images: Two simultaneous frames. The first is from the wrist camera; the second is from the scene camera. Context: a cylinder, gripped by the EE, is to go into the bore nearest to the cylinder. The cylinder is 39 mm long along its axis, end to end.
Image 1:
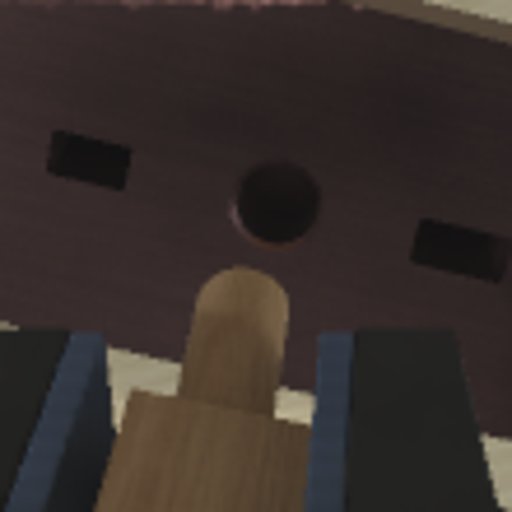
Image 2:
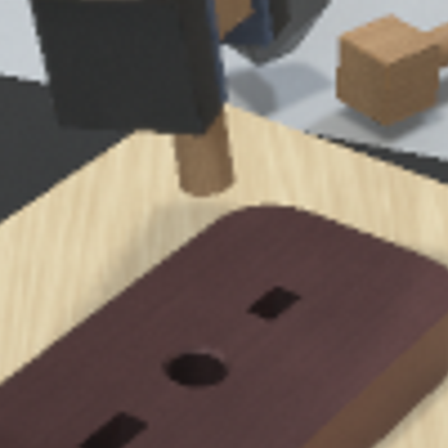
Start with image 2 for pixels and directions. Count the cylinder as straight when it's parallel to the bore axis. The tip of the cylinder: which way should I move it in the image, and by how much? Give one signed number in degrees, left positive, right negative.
9°

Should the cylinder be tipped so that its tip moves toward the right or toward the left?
Its tip should move toward the left.

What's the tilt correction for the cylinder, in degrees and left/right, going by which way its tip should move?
9° left
